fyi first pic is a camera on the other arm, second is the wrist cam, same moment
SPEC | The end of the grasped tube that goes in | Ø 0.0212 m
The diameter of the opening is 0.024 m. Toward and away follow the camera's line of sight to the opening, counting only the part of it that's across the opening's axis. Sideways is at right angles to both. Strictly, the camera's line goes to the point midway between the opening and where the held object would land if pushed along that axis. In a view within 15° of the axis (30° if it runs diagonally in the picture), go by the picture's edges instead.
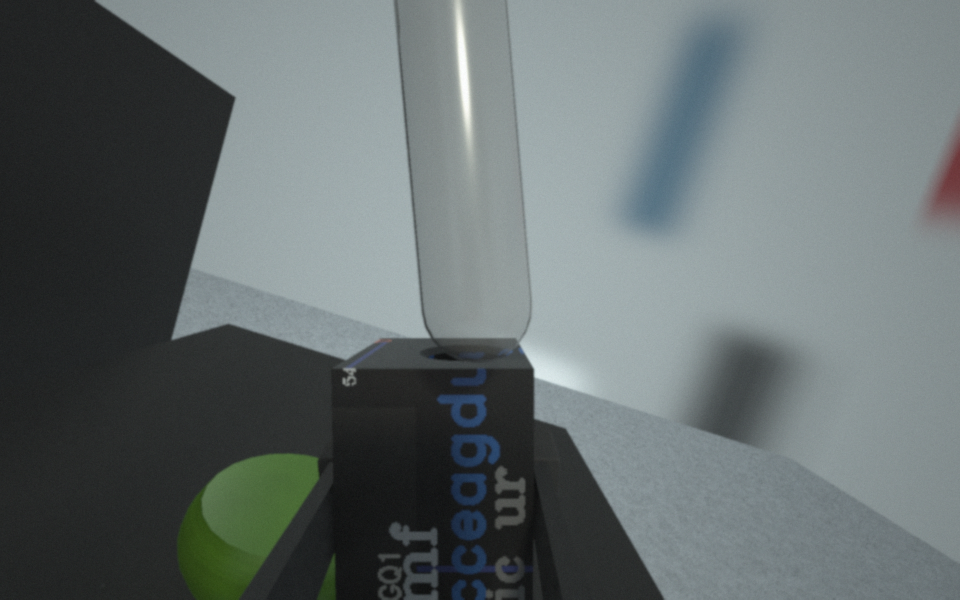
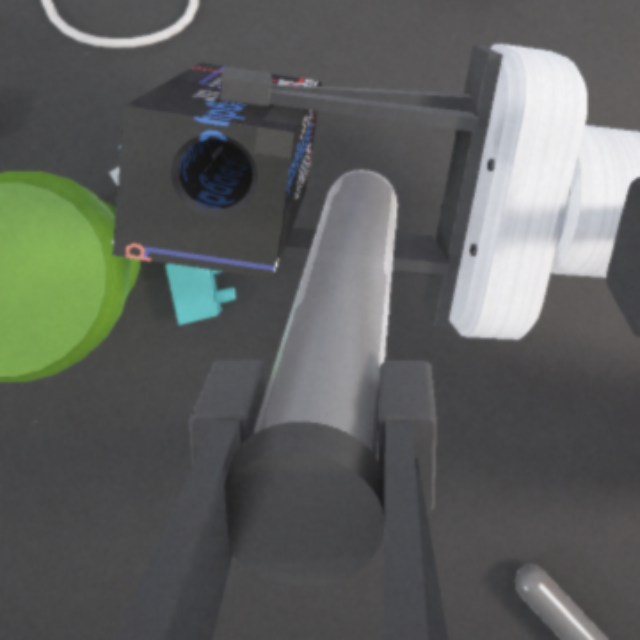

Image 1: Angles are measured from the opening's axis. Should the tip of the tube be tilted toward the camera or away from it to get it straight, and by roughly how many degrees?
Away from the camera, 2°
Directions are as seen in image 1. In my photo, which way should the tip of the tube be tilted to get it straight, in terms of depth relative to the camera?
Away from the camera
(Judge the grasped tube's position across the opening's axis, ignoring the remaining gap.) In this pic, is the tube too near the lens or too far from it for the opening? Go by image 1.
Too near
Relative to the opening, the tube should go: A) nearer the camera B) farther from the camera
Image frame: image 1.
B
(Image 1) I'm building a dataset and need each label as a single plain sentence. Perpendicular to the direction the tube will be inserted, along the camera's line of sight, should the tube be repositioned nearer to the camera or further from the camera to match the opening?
It should be repositioned further from the camera.
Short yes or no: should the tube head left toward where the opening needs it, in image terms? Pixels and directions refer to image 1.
Yes
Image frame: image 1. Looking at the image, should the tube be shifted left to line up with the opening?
Yes
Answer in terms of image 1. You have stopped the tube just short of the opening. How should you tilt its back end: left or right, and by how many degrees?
Right, 5°
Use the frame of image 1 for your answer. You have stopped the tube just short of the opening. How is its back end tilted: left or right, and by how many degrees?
Left, 5°
